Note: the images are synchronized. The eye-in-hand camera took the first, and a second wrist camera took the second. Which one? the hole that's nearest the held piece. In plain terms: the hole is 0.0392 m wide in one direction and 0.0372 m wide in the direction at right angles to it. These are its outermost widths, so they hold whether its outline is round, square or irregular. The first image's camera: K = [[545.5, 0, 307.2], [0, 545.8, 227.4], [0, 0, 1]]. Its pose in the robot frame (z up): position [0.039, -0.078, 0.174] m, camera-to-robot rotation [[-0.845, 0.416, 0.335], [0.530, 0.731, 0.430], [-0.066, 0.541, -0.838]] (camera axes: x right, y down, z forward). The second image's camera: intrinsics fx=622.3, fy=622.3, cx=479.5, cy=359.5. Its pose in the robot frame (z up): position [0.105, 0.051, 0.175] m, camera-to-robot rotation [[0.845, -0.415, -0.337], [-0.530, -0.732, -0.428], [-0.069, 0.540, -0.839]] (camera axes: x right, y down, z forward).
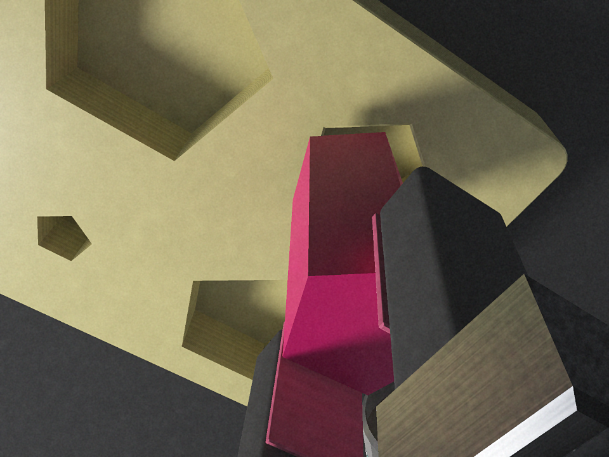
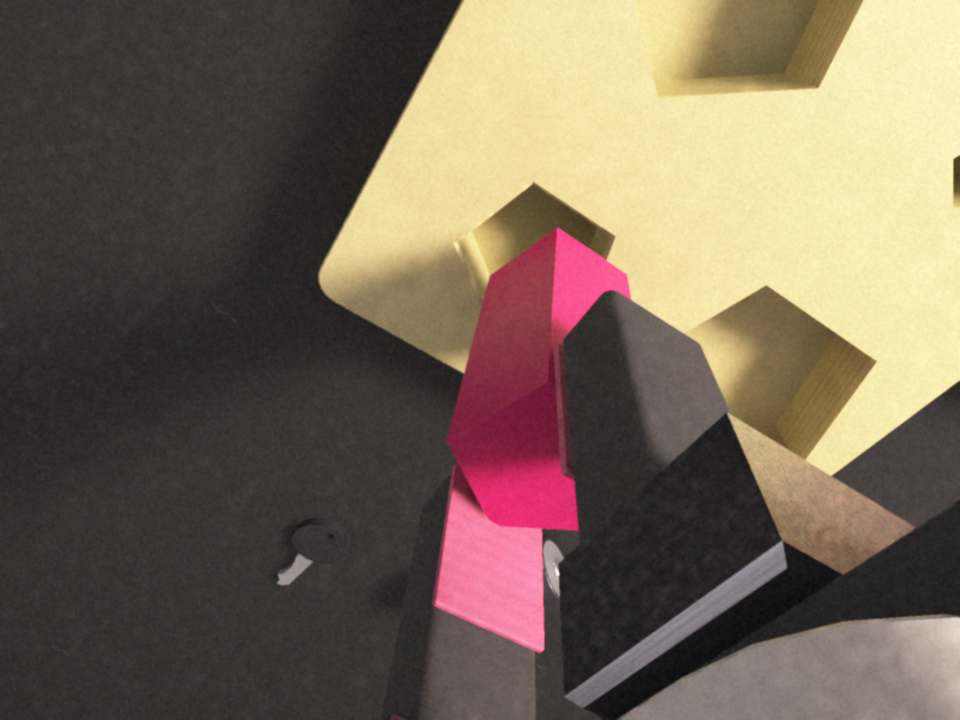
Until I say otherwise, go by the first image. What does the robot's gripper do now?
Swing the held piece's rear end 3° left, pivoting on its tip. Move the held piece 5.6 mm right and 4.5 mm away from the camera. Then slide it straight in.

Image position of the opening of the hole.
[367, 178]

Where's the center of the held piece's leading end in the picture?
[348, 180]

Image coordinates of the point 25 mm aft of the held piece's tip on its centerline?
[354, 226]

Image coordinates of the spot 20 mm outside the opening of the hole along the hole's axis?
[369, 212]

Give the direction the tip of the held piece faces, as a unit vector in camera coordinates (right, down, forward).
[0.01, -0.54, 0.84]

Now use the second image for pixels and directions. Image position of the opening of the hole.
[534, 263]

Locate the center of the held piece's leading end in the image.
[557, 294]

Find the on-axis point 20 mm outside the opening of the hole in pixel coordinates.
[534, 299]

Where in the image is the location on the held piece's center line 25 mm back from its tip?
[554, 347]

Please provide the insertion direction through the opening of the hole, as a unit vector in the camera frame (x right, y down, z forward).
[0.07, -0.54, 0.84]

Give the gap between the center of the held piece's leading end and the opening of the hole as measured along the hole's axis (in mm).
9.1

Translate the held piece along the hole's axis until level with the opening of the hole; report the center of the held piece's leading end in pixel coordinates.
[556, 278]

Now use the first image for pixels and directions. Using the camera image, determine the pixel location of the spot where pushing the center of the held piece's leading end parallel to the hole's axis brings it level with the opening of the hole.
[348, 166]

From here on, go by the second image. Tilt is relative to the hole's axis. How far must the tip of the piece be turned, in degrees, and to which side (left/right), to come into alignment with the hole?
3 degrees, left

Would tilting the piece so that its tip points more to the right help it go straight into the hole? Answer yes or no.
no
